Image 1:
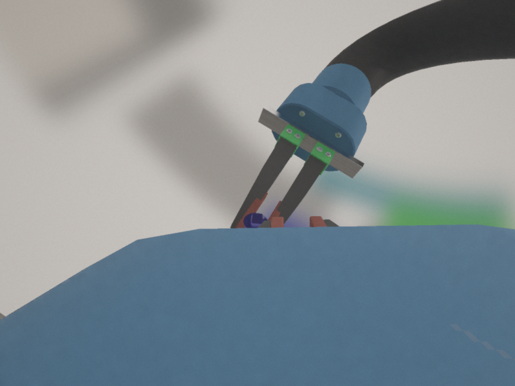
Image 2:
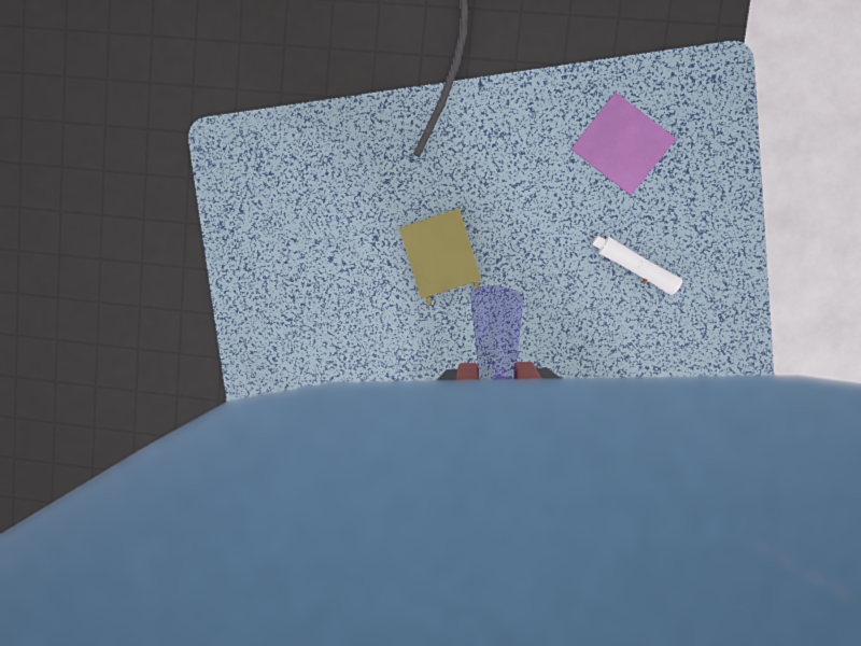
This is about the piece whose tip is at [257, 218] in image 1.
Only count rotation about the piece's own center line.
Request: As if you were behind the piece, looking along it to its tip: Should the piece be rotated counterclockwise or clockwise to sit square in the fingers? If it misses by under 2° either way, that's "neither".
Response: counterclockwise
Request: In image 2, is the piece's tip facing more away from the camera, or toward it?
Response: away
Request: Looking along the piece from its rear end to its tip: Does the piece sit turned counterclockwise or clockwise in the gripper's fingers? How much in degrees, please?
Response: clockwise, 28°
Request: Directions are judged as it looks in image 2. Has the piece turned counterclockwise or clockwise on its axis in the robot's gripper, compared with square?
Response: clockwise
